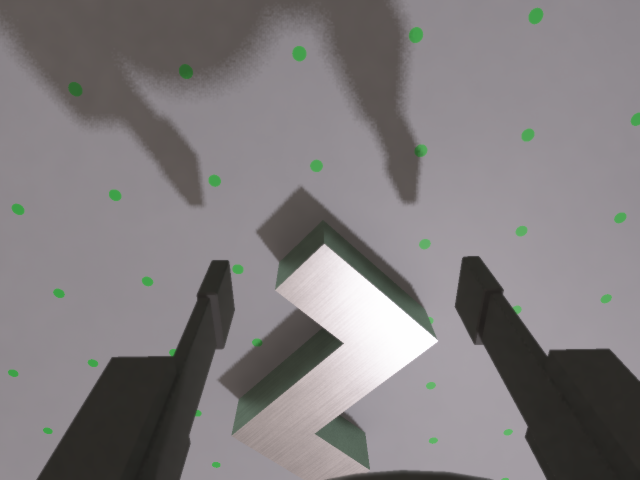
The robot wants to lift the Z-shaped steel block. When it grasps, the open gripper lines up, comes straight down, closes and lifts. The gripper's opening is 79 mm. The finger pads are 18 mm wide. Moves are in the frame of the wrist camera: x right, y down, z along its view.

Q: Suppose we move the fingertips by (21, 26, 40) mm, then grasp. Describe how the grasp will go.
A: It's held firmly, and lifts cleanly.
